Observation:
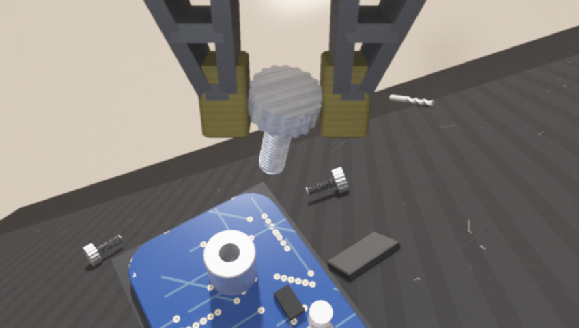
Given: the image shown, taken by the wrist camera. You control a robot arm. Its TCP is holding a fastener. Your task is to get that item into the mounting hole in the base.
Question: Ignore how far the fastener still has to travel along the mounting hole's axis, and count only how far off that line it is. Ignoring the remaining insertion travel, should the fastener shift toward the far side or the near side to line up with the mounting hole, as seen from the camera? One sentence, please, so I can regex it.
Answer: It should shift toward the near side.
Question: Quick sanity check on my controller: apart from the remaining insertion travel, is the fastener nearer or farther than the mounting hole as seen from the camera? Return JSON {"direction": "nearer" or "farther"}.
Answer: {"direction": "farther"}
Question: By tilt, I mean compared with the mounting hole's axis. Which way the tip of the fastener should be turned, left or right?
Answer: It should be turned to the right.
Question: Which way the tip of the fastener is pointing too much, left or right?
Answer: It points too much to the left.
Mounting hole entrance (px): (229, 252)
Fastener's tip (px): (271, 164)
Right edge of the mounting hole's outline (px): (240, 251)
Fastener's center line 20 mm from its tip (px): (284, 103)
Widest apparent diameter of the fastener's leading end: 25 px
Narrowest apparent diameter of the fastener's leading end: 20 px
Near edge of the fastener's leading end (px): (273, 174)
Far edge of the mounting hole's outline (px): (228, 242)
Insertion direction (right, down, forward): [-0.02, 0.60, 0.80]
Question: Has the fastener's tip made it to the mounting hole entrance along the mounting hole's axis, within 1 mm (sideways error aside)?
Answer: No
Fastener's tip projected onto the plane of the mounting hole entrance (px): (272, 235)
